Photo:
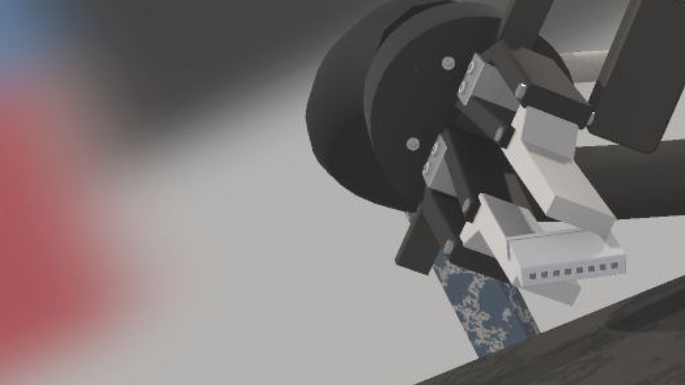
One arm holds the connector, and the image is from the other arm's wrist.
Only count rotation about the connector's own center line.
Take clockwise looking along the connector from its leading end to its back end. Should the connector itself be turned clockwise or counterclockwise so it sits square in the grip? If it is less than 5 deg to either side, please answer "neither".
Clockwise

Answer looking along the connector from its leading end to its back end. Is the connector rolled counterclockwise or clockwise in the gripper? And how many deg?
Counterclockwise, 29.3 deg

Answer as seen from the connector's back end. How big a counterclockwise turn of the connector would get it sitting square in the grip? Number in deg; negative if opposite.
29.3
